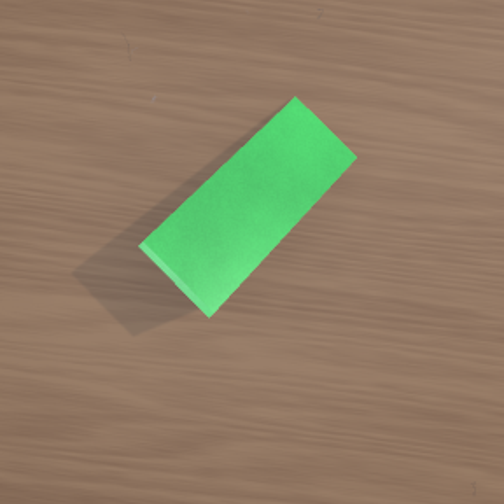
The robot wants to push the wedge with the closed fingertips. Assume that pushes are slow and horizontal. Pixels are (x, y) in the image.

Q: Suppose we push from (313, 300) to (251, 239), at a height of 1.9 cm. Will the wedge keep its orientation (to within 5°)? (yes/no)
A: yes
